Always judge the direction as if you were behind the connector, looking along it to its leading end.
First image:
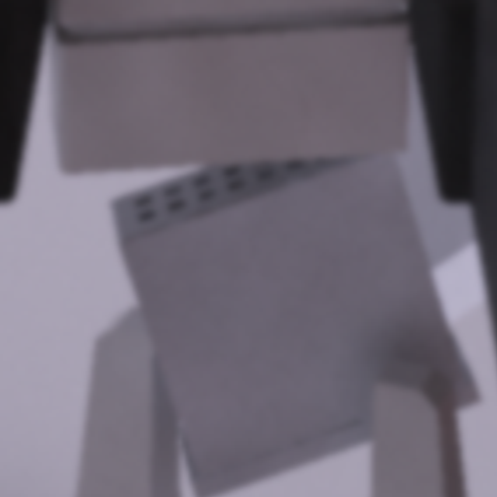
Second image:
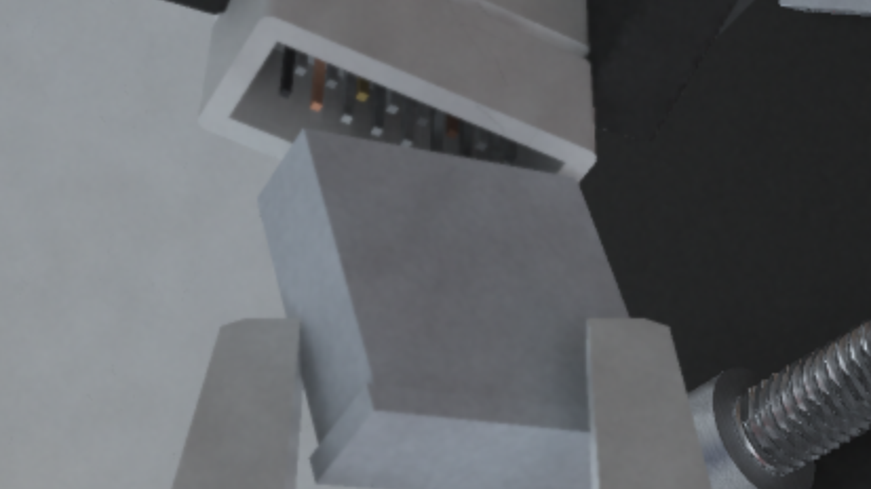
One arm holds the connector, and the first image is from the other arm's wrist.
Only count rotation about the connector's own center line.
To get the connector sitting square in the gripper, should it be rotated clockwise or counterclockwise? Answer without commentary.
Counterclockwise
